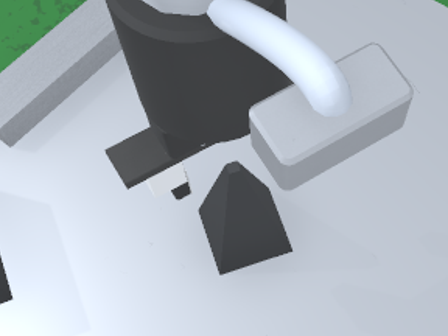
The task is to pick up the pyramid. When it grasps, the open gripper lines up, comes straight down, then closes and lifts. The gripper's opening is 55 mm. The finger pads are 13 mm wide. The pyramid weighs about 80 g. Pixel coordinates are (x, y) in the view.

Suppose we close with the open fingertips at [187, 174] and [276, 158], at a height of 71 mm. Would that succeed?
Yes
